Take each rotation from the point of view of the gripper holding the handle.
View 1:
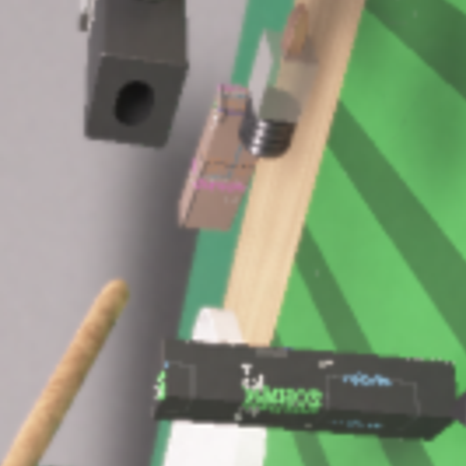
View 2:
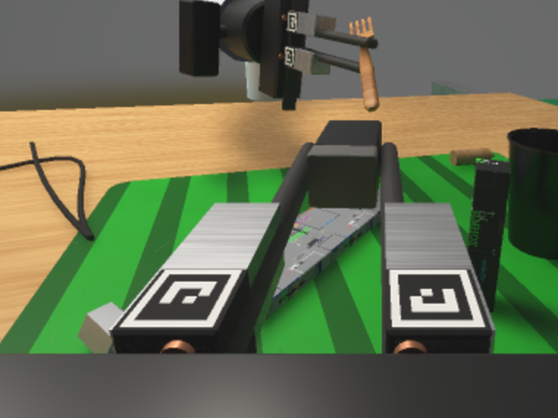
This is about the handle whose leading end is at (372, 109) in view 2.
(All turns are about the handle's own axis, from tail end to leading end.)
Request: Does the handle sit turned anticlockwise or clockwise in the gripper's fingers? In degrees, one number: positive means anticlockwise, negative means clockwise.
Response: -27
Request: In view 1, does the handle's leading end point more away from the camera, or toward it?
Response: away
